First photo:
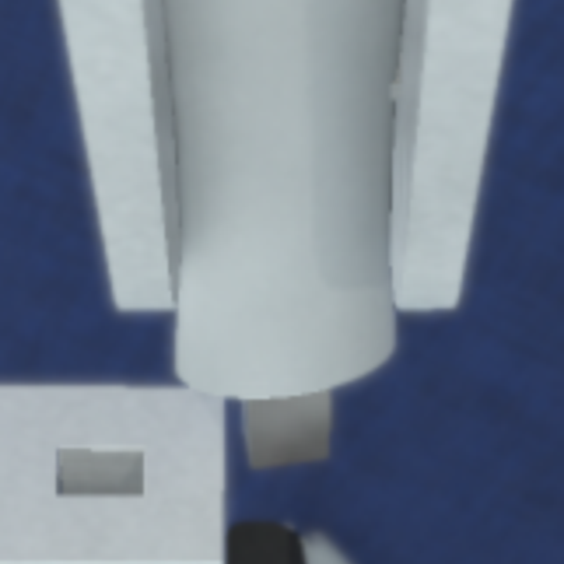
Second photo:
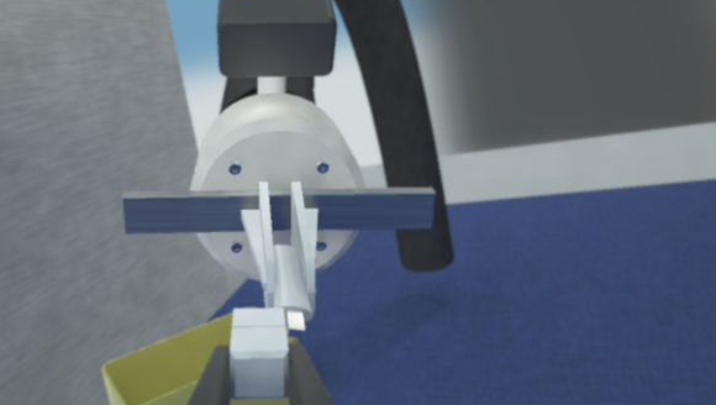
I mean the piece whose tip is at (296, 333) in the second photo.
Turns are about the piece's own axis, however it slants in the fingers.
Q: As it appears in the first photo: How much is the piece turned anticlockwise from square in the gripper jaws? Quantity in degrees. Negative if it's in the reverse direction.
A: 9
